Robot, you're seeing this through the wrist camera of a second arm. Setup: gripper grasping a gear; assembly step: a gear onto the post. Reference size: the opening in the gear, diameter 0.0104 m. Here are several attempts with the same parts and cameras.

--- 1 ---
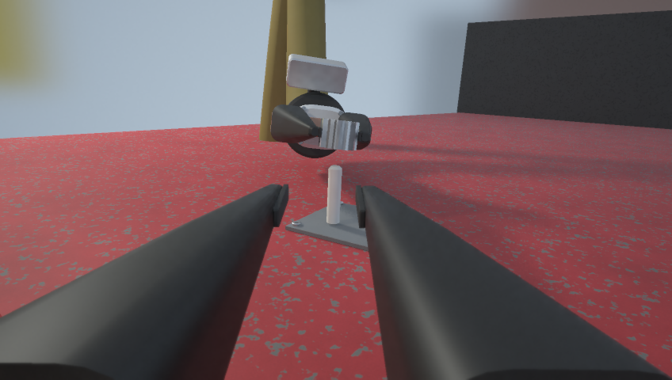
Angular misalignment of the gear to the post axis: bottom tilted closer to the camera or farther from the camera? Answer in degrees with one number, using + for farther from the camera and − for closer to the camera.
-4.5

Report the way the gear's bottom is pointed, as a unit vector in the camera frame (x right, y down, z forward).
[-0.11, 0.98, 0.18]

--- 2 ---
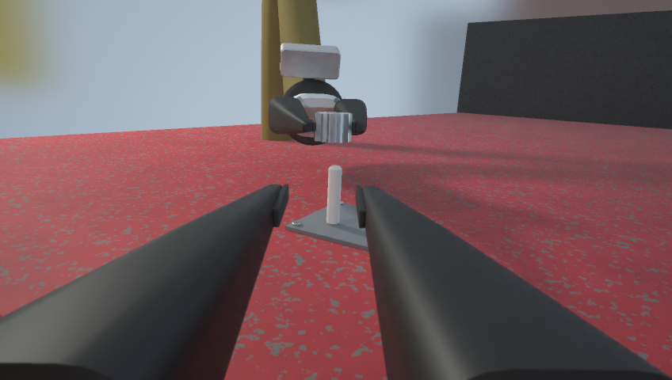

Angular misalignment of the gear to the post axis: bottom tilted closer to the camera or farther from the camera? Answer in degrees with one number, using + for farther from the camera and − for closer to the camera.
-0.6

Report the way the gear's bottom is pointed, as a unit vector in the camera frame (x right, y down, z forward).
[-0.03, 0.97, 0.25]

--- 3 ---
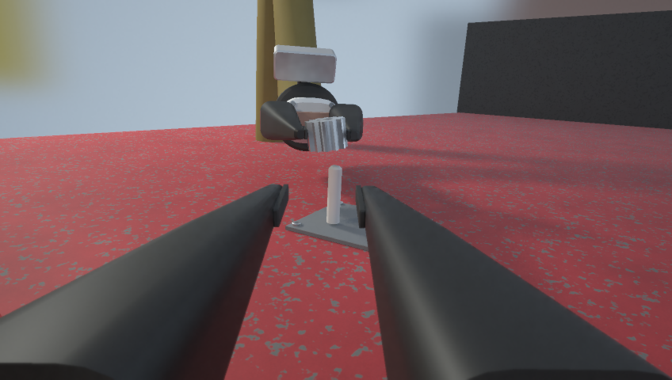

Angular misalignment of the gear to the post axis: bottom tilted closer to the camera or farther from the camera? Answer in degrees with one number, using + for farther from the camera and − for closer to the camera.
1.2

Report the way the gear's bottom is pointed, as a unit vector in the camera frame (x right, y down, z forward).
[0.11, 0.95, 0.28]

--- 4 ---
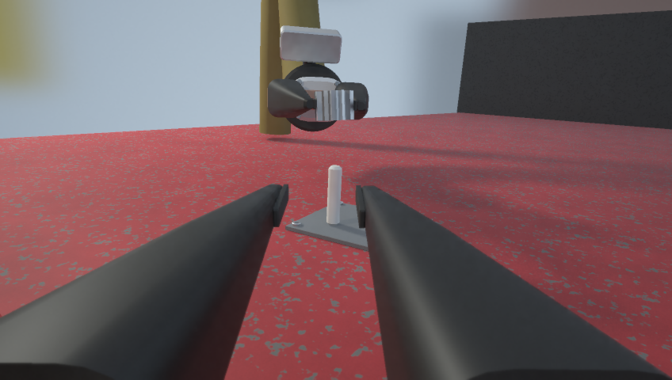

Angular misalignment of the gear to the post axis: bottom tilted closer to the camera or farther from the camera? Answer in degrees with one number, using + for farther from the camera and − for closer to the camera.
-3.8

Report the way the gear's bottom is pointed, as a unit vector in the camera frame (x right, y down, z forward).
[0.04, 0.98, 0.20]
